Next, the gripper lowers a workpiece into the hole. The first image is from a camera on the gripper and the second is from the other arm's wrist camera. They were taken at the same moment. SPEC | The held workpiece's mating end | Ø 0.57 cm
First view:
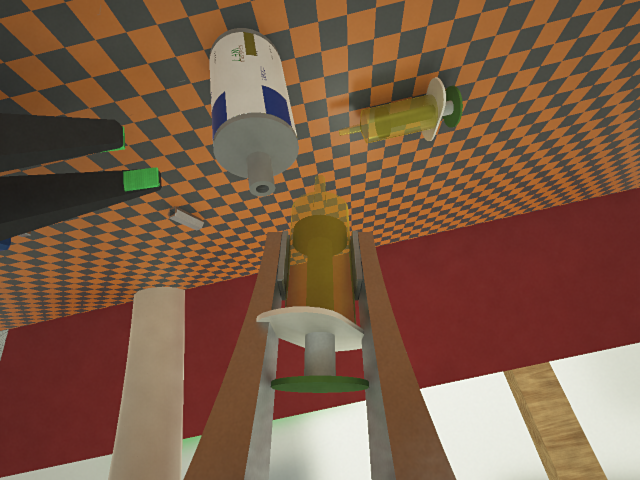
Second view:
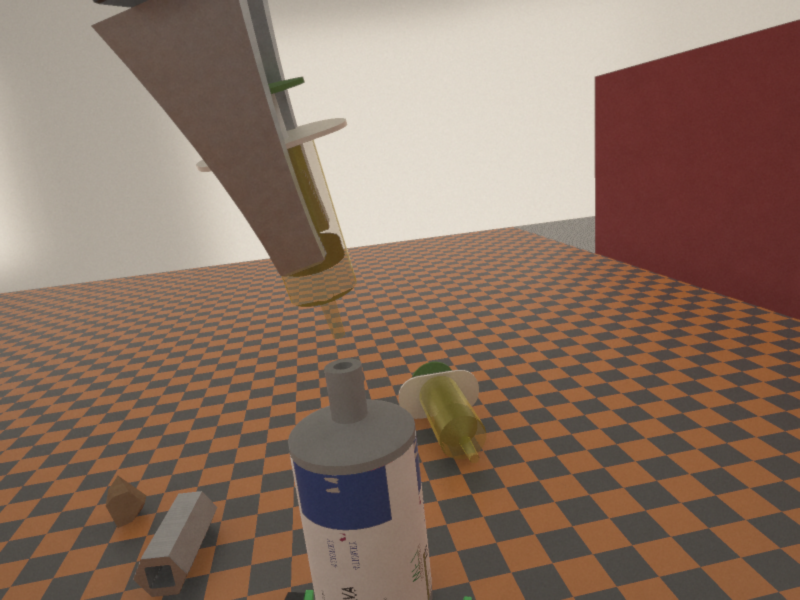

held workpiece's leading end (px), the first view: (319, 178)
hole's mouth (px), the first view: (262, 189)
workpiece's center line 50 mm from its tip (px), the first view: (319, 276)
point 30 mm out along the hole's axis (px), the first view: (270, 247)
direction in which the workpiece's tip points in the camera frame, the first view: [0.00, -0.84, 0.55]
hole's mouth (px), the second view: (342, 365)
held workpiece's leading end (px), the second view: (339, 335)
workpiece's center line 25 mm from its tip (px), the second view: (318, 274)
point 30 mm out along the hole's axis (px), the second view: (329, 273)
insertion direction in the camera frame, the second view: [0.10, 0.96, 0.27]
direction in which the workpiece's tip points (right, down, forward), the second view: [0.23, 0.86, 0.45]
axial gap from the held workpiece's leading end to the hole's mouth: 1 mm
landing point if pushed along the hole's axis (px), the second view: (339, 338)
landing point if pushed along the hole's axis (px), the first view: (319, 176)
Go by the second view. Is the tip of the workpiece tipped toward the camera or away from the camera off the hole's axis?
away
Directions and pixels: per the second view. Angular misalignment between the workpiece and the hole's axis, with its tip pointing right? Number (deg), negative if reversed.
9
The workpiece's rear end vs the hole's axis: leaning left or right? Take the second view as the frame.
left
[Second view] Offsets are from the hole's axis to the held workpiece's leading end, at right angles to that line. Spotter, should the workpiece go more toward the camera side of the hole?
Yes
